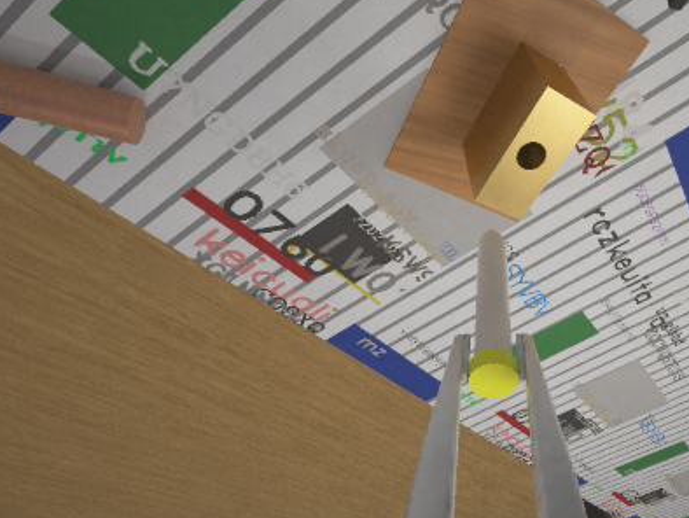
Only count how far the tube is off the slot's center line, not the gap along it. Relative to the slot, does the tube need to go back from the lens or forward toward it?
Forward toward the lens, 26.2 mm.
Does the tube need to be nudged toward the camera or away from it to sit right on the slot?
Toward it
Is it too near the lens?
No
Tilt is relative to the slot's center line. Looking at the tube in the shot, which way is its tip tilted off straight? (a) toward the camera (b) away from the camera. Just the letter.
b
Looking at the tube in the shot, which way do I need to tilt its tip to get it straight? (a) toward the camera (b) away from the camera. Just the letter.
a
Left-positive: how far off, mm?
30.4 mm
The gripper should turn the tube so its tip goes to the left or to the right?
So the tip goes to the left.
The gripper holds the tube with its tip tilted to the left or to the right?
The tip is tilted to the right.
